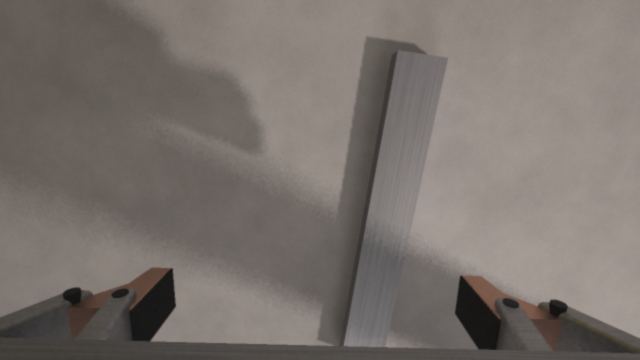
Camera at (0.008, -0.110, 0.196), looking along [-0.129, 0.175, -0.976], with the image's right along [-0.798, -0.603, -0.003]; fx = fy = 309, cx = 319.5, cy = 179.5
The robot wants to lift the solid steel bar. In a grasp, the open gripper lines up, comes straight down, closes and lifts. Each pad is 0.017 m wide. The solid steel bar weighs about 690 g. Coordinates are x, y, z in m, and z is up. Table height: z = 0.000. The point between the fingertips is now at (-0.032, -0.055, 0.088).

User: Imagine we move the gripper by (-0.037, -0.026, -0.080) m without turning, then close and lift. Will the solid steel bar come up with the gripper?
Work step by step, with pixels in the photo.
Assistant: Open fingertips: (303, 220) and (474, 224)
Their height above the table: 0.008 m
Way in: clear.
The fingers overlap it by 0.008 m from their tips.
Width at the pads: 0.030 m
Once gripped, the pads press on it about 5° from head-on.
Weight: about 690 g
Center of mass: (385, 223), 0.001 m horizontally from the middle of where it's gripped
The pads can hold that.
Answer: Yes.
